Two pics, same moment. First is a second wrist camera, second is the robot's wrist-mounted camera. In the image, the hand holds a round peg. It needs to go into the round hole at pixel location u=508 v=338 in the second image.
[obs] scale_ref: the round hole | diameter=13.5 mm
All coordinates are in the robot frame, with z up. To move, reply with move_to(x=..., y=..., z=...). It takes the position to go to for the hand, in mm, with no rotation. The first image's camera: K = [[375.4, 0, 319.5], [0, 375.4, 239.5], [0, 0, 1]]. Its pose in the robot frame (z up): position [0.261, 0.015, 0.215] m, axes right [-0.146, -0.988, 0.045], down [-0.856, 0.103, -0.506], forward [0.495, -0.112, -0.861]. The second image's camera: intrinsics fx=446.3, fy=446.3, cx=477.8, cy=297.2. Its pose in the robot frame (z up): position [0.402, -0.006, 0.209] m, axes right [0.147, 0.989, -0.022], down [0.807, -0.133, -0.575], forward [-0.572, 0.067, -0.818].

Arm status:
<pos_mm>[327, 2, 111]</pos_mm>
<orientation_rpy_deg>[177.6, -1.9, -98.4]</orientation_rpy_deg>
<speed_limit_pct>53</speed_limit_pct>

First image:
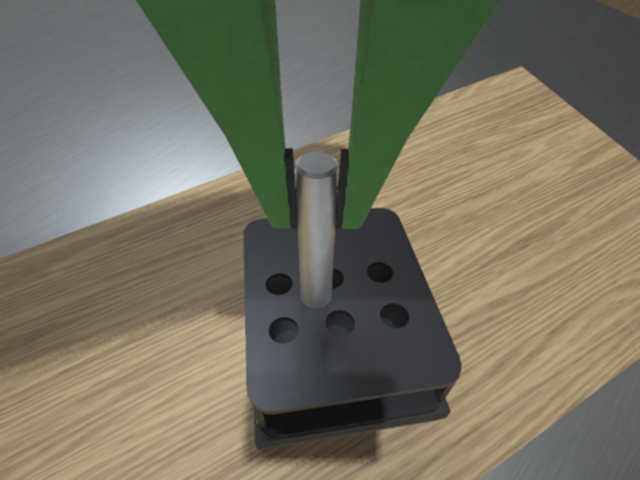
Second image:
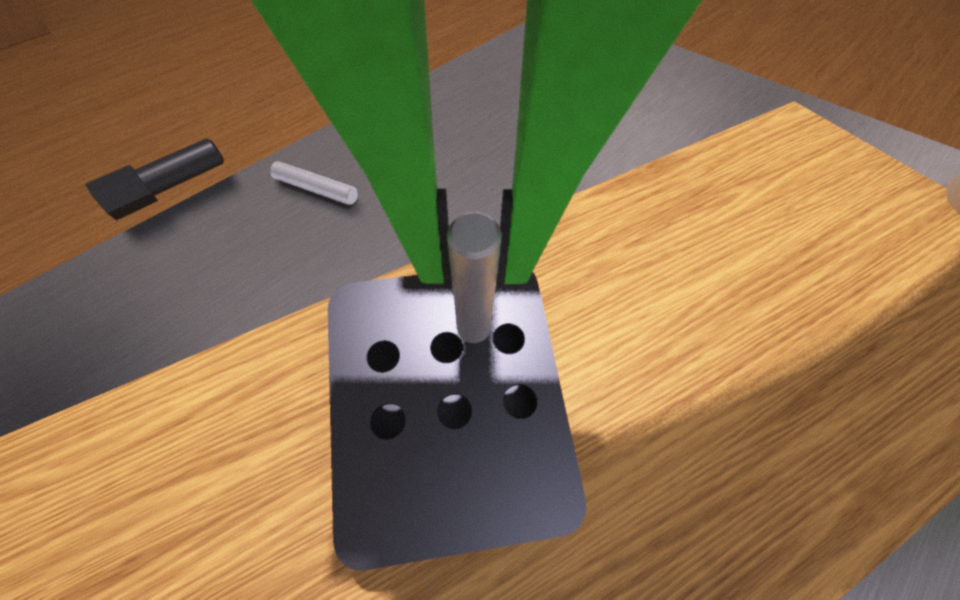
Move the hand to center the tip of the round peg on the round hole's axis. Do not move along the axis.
move_to(x=327, y=17, z=111)
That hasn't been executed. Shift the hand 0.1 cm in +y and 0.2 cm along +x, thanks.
move_to(x=329, y=3, z=111)
